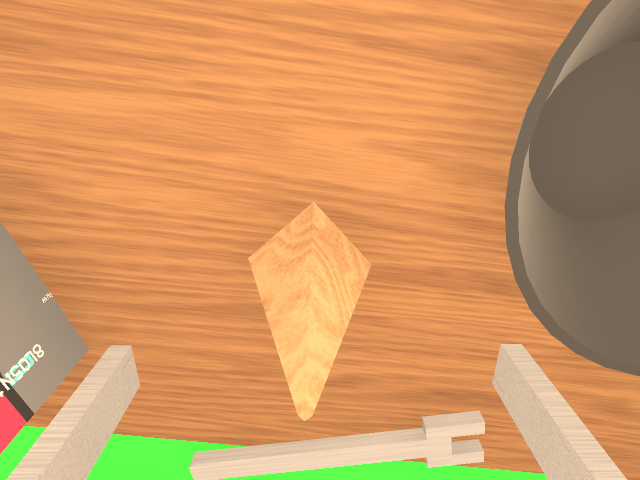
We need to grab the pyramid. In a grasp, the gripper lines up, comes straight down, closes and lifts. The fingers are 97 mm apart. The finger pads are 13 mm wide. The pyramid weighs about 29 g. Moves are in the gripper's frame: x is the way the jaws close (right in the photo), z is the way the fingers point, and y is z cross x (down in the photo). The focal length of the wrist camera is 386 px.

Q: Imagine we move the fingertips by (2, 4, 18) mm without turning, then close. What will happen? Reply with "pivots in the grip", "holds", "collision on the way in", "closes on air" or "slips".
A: holds
